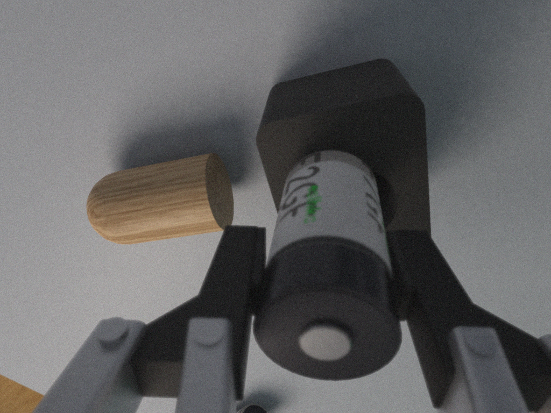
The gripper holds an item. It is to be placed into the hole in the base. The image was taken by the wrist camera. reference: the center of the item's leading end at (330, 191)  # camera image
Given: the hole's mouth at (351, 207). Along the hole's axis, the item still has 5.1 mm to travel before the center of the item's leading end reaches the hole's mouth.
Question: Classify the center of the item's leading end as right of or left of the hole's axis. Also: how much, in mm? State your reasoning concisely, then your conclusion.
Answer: Tip at (330, 191), hole at (351, 207)
Gap along the axis ≈ 5.1 mm
Pushed straight in, it lands at (329, 182)
Its miss has a component of 19.4 px left
Scale that way ≈ 3.37 px/mm
Offset = 19.4 / 3.37 = 5.8 mm
=> left, 5.8 mm
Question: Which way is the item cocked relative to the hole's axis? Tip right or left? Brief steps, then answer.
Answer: Tip at (330, 191)
50 mm back along its center line: (325, 338)
If it were straight, that would be at (341, 339)
The difference has a component of 16.4 px left
At about 5.74 px/mm, that's 16.4 / 5.74 = 2.9 mm
Its rear end leans asin(2.9 / 50) = 3° that way, so its tip points right
=> right
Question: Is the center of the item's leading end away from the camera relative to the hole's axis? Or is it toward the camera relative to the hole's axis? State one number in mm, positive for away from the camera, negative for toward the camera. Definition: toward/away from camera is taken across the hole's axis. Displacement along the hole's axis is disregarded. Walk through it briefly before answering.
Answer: Tip at (330, 191), hole at (351, 207)
Gap along the axis ≈ 5.1 mm
Pushed straight in, it lands at (329, 182)
Its miss has a component of 27.3 px toward the camera
Scale that way ≈ 2.82 px/mm
Offset = 27.3 / 2.82 = 9.7 mm
=> -9.7
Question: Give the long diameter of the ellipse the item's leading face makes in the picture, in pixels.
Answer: 92 px
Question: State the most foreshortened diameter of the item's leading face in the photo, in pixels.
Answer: 78 px
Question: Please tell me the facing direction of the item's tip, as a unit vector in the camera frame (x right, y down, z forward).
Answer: [0.14, -0.55, 0.83]
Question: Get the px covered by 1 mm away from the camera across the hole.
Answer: 2.7
